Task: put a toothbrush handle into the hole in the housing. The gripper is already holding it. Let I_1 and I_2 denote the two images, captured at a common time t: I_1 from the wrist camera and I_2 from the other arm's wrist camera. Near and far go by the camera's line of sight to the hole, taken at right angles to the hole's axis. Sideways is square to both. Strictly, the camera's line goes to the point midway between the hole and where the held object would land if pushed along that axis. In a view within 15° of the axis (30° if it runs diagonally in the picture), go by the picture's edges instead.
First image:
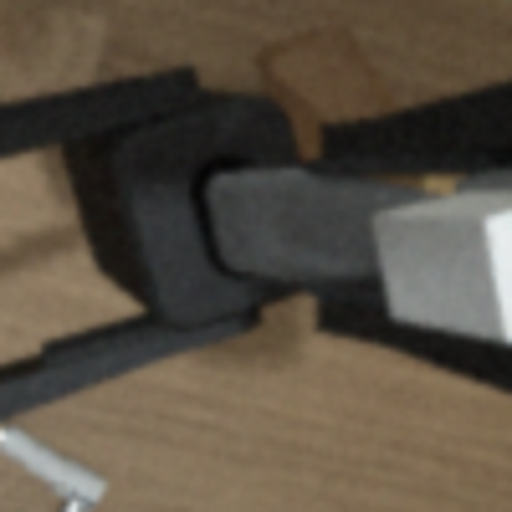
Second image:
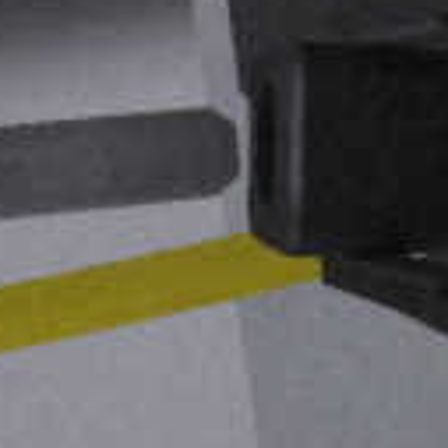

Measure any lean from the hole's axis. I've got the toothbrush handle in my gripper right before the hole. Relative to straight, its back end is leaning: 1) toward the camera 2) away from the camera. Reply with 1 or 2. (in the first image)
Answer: 1

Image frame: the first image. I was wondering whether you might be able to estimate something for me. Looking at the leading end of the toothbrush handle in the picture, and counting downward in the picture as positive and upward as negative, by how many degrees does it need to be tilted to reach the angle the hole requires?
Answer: -6°

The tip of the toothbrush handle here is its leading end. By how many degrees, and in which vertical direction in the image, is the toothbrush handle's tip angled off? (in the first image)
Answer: 6° down

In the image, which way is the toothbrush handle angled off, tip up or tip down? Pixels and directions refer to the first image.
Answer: Tip down

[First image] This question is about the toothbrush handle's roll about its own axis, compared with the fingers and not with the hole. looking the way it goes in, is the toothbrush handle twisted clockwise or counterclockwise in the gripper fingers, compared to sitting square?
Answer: counterclockwise

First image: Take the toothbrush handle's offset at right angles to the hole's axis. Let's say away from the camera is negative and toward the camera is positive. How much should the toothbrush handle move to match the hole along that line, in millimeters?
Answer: -2.7 mm

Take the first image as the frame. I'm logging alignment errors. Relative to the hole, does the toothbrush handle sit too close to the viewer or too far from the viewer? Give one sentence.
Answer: It sits too close to the viewer.

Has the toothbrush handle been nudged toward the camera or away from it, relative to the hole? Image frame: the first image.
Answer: Toward it
